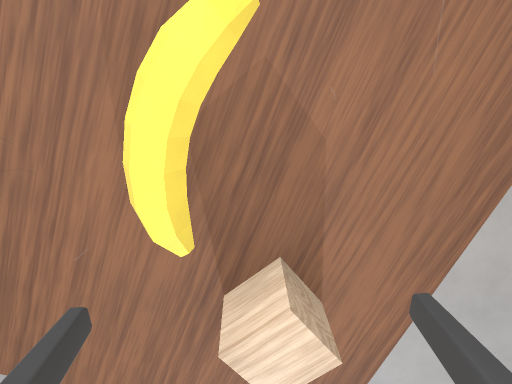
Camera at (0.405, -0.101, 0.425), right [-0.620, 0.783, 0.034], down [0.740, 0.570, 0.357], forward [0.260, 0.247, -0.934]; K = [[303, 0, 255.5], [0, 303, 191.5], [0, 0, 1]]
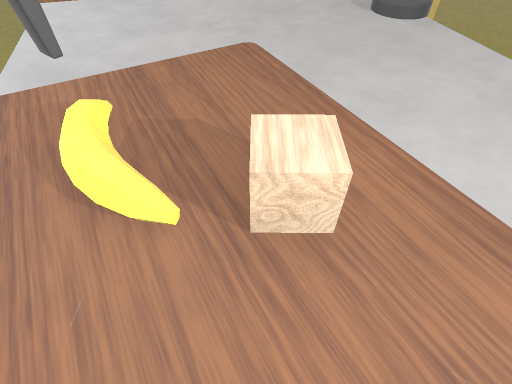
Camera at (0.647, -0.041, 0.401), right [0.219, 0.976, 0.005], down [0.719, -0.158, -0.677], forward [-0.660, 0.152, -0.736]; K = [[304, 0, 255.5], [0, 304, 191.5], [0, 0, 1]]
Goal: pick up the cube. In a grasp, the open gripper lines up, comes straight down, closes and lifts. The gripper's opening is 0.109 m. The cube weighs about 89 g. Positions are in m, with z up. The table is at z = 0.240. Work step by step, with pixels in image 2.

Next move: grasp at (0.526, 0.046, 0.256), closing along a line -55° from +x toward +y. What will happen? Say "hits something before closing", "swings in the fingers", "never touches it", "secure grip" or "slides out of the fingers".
Open fingertips: (292, 239) and (382, 148)
Their height above the table: 0.016 m
Way in: clear.
The fingers overlap it by 0.037 m from their tips.
They meet a corner or a slope.
That's too steep for friction to hold.
Answer: slides out of the fingers
